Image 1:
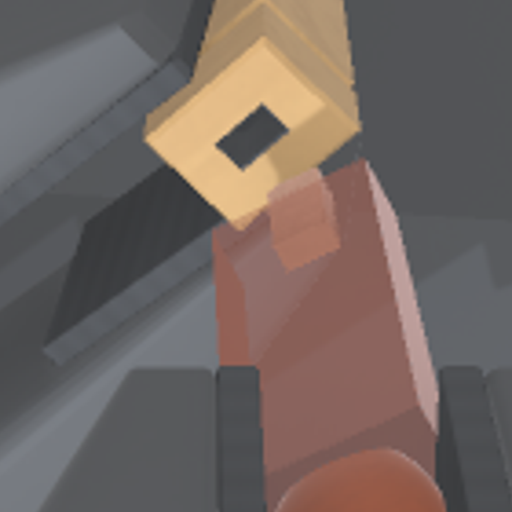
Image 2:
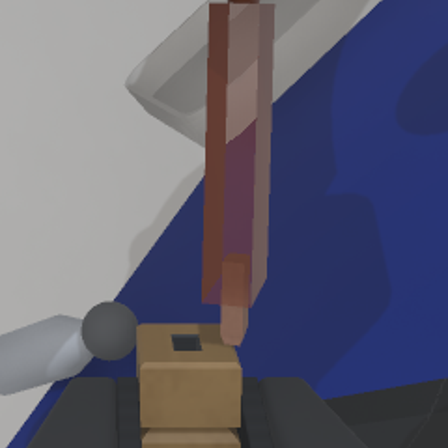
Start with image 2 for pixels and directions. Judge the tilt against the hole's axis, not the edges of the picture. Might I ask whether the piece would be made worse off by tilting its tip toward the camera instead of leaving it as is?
Yes
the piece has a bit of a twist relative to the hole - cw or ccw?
cw
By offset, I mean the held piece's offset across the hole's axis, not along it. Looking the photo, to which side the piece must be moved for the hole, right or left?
Left
